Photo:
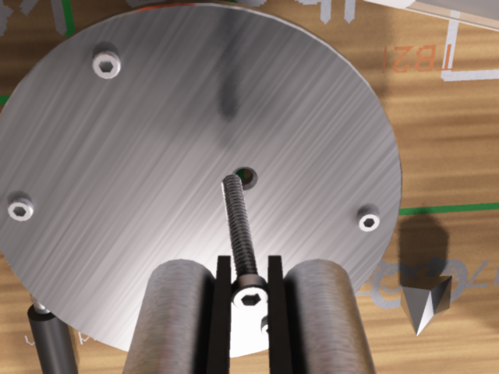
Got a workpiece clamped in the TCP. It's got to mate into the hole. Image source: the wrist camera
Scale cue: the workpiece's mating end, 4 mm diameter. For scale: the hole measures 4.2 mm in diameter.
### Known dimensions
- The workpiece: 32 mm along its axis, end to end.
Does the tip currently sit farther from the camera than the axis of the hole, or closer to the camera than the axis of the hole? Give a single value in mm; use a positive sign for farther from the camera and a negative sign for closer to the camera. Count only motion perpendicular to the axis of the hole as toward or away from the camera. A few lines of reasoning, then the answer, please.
Tip at [231, 181], hole at [244, 178]
Gap along the axis ≈ 8.9 mm
Pushed straight in, it lands at [229, 161]
Its miss has a component of 19.2 px closer to the camera
Scale that way ≈ 4.02 px/mm
Offset = 19.2 / 4.02 = 4.8 mm
Final answer: -4.8
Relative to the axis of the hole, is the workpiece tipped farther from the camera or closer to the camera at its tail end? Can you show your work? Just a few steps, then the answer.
If it were straight, the workpiece would be seen about 29° from end-on
It's seen about 37° from end-on
Its tail end leans 37 - 29 = 8° farther from the camera, so its tip points closer to the camera
Final answer: Farther
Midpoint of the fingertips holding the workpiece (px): [249, 285]
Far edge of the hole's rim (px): [245, 186]
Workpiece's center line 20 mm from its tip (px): [242, 249]
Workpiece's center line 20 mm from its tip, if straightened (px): [237, 237]
